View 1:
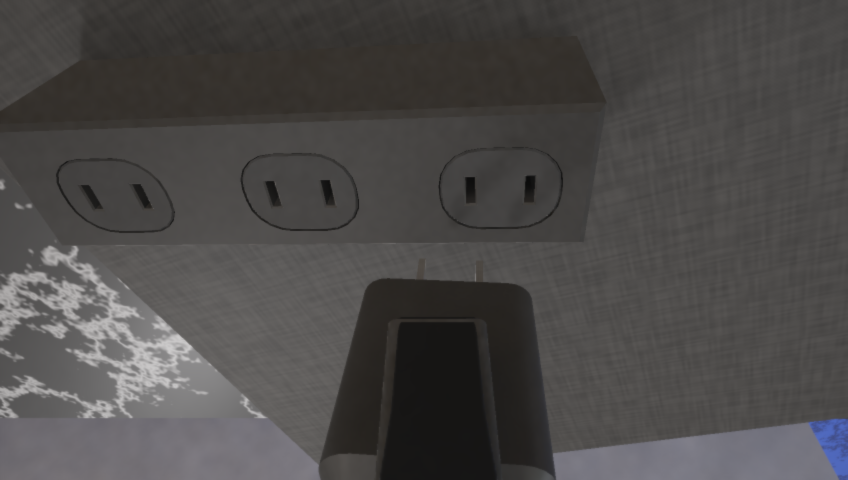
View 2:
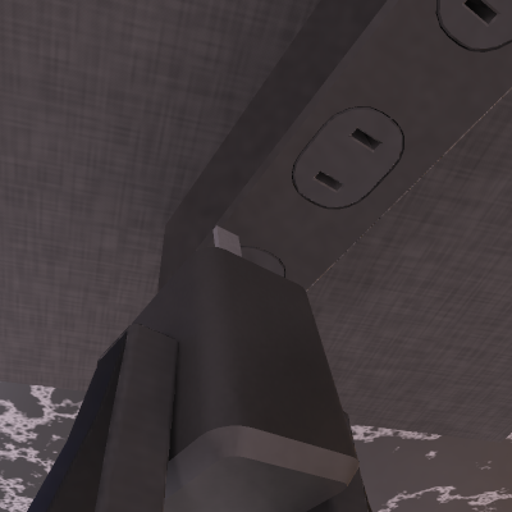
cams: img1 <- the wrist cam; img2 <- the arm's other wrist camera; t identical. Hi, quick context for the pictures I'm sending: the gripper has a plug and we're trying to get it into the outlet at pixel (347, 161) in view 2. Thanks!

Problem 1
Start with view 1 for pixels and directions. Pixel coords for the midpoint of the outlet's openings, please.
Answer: [300, 194]
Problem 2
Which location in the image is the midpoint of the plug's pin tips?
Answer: [450, 269]
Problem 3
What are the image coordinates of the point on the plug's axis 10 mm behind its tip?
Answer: [448, 299]
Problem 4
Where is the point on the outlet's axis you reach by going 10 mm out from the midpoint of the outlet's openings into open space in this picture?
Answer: [287, 221]
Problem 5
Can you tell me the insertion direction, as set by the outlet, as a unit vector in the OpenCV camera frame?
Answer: [0.08, -0.64, 0.76]
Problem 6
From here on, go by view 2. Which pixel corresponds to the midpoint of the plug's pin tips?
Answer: [210, 249]
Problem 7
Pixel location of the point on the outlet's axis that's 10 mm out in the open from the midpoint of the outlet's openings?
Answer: [358, 184]
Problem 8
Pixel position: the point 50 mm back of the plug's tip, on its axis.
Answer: [232, 456]
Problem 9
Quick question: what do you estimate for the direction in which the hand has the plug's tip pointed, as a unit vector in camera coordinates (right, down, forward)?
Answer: [-0.08, -0.63, 0.77]
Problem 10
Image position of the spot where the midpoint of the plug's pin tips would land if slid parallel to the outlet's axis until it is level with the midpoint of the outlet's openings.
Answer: [210, 231]
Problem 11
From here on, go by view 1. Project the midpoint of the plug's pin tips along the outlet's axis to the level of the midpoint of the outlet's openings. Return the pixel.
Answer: [451, 248]
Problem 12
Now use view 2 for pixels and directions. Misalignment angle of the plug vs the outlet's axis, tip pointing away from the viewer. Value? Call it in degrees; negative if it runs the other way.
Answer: -3
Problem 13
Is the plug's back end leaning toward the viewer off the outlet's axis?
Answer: No
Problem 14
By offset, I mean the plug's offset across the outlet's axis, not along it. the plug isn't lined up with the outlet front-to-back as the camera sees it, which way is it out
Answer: back, away from the camera
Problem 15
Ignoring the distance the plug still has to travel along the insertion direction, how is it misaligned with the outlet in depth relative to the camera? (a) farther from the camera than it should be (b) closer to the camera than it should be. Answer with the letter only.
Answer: a
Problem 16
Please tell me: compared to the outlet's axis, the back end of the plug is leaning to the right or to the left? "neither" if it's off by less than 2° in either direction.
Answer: Right
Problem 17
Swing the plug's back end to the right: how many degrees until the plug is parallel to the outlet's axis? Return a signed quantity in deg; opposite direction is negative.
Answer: -3
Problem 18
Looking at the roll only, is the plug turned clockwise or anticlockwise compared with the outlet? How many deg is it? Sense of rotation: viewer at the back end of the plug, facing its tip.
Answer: Clockwise, 3°
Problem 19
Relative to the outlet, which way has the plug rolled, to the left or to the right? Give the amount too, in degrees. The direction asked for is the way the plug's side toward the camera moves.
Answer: Right, 3°
